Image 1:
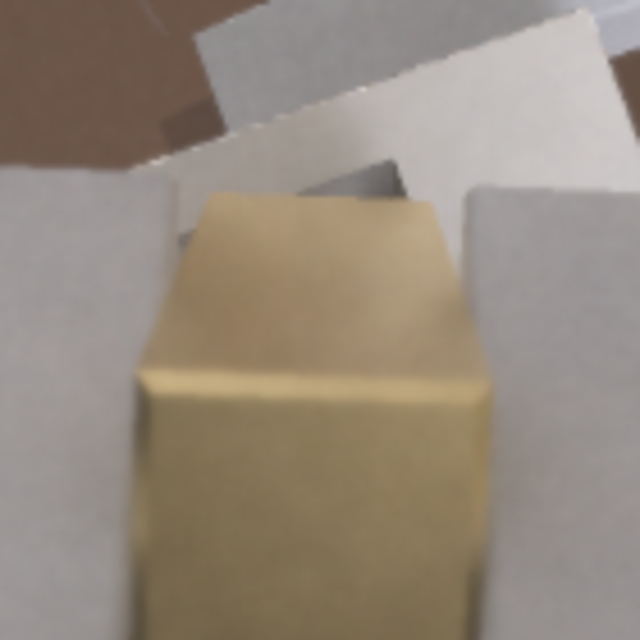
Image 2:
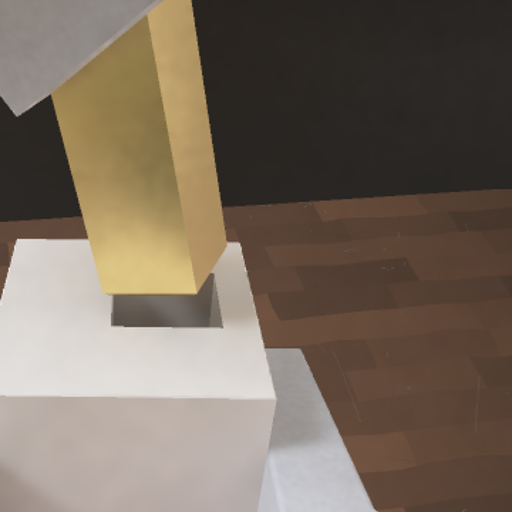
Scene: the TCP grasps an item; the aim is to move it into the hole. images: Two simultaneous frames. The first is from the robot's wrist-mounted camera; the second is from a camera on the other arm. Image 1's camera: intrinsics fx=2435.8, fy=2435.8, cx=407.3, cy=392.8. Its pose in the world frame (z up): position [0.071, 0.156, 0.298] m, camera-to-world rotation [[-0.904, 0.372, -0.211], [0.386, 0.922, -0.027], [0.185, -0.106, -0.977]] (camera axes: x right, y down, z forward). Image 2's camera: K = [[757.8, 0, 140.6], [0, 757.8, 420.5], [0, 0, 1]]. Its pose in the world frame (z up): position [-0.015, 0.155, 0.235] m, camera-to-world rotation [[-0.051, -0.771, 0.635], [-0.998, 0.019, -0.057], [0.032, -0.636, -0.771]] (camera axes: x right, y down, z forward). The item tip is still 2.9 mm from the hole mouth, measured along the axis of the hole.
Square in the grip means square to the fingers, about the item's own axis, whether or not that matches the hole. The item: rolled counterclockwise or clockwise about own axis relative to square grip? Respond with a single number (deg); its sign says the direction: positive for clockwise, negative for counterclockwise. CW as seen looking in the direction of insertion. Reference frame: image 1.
0

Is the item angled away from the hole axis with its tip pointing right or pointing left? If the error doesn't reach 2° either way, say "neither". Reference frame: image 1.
neither

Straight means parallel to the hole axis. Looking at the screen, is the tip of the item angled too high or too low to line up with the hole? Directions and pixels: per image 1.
Too high

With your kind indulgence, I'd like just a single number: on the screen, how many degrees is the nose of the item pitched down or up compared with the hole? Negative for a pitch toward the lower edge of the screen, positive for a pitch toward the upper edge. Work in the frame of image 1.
+13°

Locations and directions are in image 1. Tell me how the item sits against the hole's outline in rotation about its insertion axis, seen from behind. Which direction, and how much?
Clockwise, 22 degrees

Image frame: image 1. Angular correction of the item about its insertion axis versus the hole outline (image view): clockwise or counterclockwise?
counterclockwise
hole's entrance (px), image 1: (322, 308)
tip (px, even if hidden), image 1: (317, 303)
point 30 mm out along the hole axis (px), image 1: (303, 252)
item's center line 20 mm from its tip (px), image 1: (314, 382)
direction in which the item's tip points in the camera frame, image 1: [-0.03, -0.20, 0.98]
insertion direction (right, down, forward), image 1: [-0.01, 0.03, 1.00]
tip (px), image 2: (167, 273)
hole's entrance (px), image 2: (165, 298)
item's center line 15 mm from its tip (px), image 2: (138, 132)
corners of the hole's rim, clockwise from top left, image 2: (113, 271), (214, 273), (223, 328), (110, 326)
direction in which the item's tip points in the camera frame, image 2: [0.20, 0.79, 0.58]
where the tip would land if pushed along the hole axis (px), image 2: (165, 297)
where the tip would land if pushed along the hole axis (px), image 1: (319, 307)

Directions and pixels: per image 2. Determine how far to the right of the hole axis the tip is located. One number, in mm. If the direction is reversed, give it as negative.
0.1
